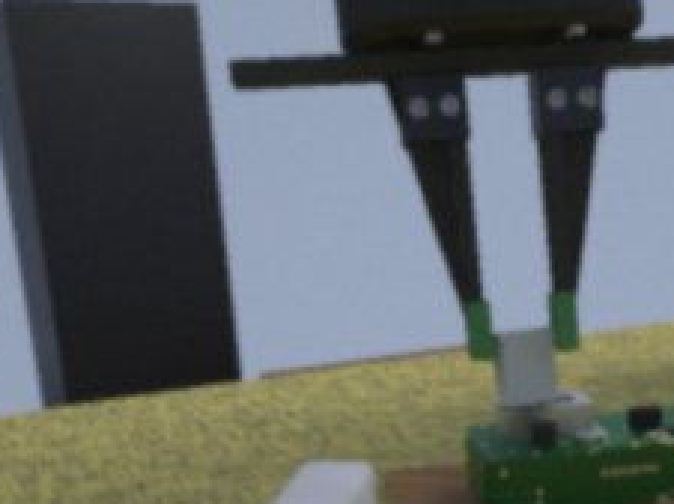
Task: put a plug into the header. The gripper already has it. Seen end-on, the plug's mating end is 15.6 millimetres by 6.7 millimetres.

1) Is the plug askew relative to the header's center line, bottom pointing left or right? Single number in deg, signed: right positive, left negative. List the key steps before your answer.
Bottom at (528, 402)
10 mm back along its center line: (525, 366)
If it were straight, that would be at (526, 366)
The difference has a component of 1.7 px left
At about 3.72 px/mm, that's 1.7 / 3.72 = 0.5 mm
Its tail end leans asin(0.5 / 10) = 3° that way, so its bottom points right
Final answer: +3

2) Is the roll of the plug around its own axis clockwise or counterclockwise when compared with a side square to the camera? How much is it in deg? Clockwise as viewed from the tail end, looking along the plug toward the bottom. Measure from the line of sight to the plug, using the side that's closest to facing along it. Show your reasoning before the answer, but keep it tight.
Across its bottom, its midline runs from (503, 406) to (554, 398)
Square to the camera, that would run from (500, 405) to (557, 399)
So it's rolled about 26° counterclockwise
Final answer: 26° counterclockwise

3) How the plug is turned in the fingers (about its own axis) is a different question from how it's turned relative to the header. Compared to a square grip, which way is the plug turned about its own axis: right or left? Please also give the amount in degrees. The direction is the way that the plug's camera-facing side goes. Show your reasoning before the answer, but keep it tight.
Across its bottom, its midline runs from (503, 406) to (554, 398)
Square in the fingers, that would run from (500, 406) to (556, 399)
So it's rolled about 18° right
Final answer: 18° right

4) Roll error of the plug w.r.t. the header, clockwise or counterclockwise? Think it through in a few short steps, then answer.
Across its bottom, its midline runs from (503, 406) to (554, 398)
Matched to the header, that would run from (500, 406) to (556, 399)
So it's rolled about 16° counterclockwise
Final answer: Counterclockwise
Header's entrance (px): (543, 400)
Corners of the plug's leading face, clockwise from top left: (497, 406), (548, 397), (559, 399), (508, 407)
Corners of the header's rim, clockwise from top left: (511, 400), (569, 394), (575, 400), (516, 405)
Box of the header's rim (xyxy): [511, 394, 575, 405]

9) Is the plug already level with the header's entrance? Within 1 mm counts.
Yes
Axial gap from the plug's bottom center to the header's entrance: 0.5 mm
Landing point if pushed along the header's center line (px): (528, 404)
